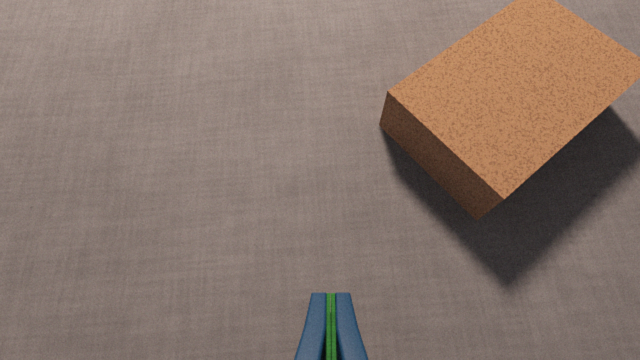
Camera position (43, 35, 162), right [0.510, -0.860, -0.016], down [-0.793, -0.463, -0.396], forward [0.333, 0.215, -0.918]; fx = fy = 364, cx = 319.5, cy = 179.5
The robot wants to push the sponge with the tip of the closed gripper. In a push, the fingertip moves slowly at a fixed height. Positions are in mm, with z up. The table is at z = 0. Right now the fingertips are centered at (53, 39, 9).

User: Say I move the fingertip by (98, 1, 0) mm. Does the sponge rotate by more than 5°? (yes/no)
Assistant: yes

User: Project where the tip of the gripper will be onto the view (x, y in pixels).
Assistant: (428, 124)

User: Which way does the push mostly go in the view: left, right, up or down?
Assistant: up

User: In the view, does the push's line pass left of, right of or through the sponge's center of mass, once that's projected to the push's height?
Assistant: Left of it
